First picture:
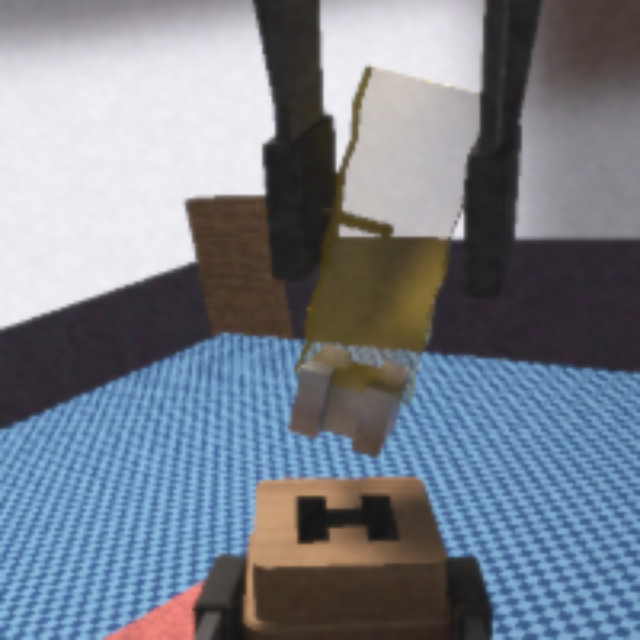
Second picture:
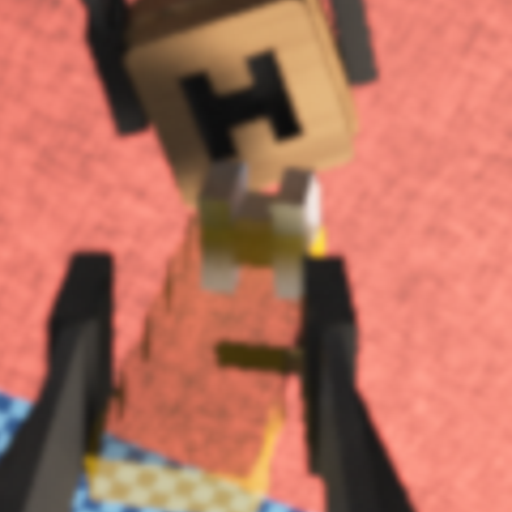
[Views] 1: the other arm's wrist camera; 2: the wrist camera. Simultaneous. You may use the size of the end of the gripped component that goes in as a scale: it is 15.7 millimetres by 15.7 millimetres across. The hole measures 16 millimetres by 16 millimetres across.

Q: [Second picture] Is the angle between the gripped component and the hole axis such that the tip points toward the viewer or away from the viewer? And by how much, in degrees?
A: 3 degrees toward
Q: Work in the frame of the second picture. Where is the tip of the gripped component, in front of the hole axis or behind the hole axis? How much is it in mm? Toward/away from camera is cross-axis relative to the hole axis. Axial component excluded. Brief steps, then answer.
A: The second picture: tip at (266, 207), hole at (241, 107)
The first picture: tip at (343, 429), hole at (345, 517)
Let g be the gap along the axis, d the offset away from the second picture's camera, and s the offset to the right in the second picture
s ≈ 3.7 mm
In the second picture it looks 15.3 mm out along the axis: 0.42 g + 0.91 d - 0.02 s = 15.3
In the first picture it looks 15.0 mm out along the axis: 0.88 g + 0.46 d + 0.11 s = 15.0
Solving: g = 10.2 mm, d = 12.2 mm
=> 12.2 mm behind
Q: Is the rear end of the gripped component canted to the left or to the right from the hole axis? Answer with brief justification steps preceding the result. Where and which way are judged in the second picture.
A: Tip at (266, 207)
50 mm back along its center line: (186, 436)
If it were straight, that would be at (273, 425)
The difference has a component of 87.3 px to the left
At about 8.73 px/mm, that's 87.3 / 8.73 = 10.0 mm
Its rear end leans asin(10.0 / 50) = 12° that way, so its tip points to the right
=> left
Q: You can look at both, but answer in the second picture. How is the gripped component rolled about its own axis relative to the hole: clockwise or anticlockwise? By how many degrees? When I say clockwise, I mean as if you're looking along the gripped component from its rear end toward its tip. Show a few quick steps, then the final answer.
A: Across its tip, its midline runs from (219, 203) to (315, 211)
Matched to the hole, that would run from (221, 216) to (313, 198)
So it's rolled about 17° clockwise
=> 17 degrees clockwise
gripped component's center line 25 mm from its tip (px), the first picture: (377, 291)
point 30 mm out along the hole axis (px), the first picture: (348, 341)
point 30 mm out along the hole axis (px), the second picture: (241, 200)
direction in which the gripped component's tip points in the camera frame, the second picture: [0.21, -0.37, 0.90]
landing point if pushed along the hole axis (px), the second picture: (265, 176)
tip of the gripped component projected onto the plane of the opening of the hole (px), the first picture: (342, 482)
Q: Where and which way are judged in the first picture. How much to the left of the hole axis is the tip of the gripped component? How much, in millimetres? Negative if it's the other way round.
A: 0.6
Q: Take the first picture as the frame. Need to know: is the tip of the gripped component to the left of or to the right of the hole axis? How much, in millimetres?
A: 0.6 mm left
